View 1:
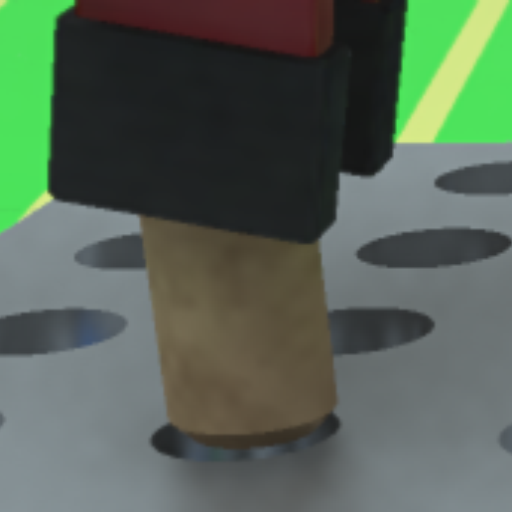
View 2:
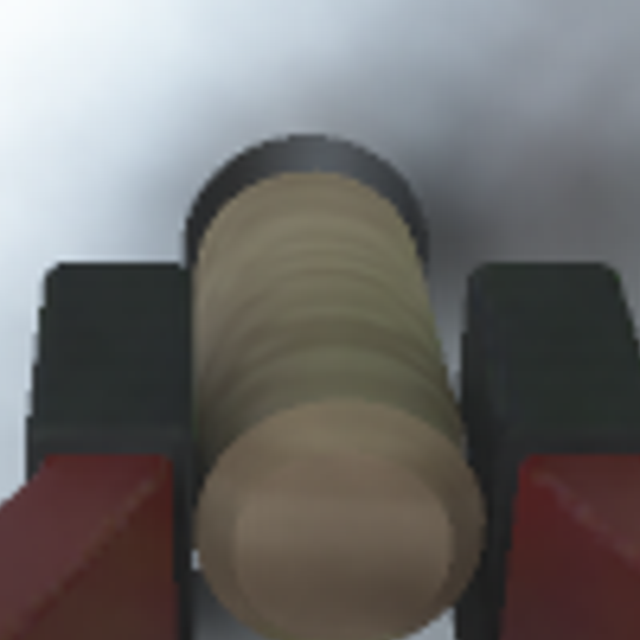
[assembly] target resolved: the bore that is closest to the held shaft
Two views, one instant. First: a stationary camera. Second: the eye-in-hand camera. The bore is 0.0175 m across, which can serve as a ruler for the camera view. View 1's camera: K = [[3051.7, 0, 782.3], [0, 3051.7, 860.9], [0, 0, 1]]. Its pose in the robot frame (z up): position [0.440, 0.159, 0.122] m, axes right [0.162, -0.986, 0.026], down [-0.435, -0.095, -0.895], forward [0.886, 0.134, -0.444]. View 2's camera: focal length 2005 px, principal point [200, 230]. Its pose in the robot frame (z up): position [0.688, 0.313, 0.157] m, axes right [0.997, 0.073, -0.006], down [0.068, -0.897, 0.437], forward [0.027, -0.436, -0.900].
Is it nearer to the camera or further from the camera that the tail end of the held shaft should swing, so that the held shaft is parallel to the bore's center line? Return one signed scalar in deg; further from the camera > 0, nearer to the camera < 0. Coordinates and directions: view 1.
0

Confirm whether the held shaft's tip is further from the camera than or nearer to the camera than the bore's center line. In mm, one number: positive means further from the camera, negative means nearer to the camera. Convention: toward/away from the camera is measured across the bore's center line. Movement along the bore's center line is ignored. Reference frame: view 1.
-0.2
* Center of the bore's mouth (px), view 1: [245, 431]
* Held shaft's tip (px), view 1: [255, 429]
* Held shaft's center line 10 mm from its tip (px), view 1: [242, 324]
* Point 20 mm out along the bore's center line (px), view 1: [217, 217]
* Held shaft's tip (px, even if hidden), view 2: [305, 264]
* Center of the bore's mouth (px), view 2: [305, 251]
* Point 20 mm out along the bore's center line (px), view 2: [320, 373]
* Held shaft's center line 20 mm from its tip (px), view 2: [321, 388]
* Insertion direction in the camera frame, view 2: [0.00, -0.37, 0.93]
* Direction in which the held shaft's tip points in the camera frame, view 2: [0.00, -0.37, 0.93]
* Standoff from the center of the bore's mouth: 0.2 mm
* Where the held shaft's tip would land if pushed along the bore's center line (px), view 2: [305, 263]
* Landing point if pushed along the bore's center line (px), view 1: [255, 431]

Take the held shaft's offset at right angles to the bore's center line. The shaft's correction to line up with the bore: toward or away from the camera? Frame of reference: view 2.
Toward

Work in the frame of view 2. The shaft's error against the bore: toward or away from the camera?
Away
